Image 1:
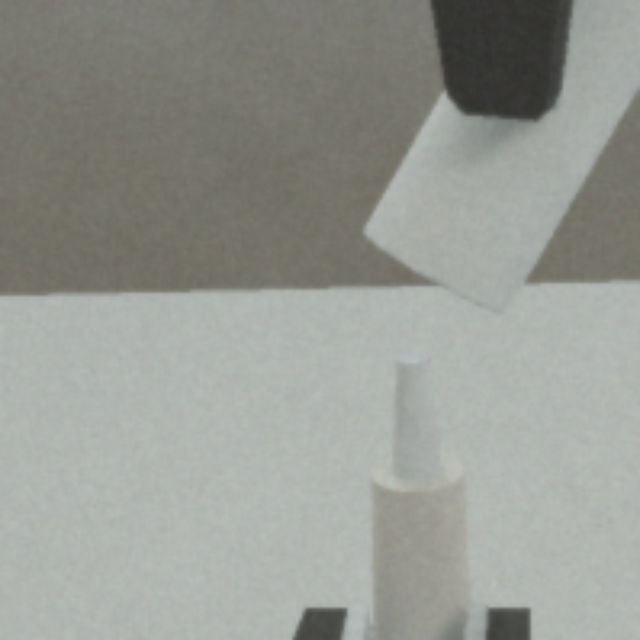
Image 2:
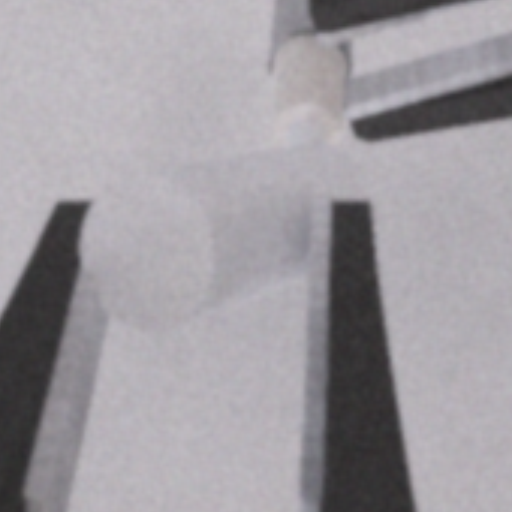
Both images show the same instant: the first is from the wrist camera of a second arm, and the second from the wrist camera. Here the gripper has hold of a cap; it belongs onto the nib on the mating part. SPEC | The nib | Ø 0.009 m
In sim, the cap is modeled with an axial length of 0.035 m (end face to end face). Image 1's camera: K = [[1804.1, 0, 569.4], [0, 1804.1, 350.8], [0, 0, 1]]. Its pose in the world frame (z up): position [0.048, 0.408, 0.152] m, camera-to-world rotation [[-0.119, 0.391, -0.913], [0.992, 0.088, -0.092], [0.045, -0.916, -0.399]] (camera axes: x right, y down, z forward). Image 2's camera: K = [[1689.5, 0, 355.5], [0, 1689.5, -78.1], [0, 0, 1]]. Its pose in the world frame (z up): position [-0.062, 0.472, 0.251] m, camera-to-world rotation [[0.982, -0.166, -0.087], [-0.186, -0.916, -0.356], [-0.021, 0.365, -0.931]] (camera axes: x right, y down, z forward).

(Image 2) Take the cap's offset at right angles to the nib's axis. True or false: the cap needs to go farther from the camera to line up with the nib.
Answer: True
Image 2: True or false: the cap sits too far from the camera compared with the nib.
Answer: False
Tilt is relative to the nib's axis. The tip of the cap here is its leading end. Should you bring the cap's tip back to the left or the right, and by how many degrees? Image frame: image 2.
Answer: The left, 25°
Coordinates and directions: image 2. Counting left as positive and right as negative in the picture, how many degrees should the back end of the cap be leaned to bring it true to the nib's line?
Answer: -25°
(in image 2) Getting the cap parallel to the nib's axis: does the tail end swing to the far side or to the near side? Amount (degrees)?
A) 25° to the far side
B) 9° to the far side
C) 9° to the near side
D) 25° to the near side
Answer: A
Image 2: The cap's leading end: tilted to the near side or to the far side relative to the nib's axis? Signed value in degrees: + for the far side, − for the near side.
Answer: +25
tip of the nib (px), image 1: (412, 356)
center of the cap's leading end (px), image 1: (434, 273)
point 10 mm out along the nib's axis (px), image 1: (408, 245)
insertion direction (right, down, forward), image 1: [0.00, 0.91, 0.41]
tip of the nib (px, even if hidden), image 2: (303, 185)
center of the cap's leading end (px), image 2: (318, 205)
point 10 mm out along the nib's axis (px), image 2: (300, 237)
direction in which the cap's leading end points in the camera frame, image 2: [0.40, 0.04, 0.91]
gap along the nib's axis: 8.6 mm
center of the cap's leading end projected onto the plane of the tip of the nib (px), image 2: (320, 161)
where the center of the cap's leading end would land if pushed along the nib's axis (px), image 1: (437, 370)
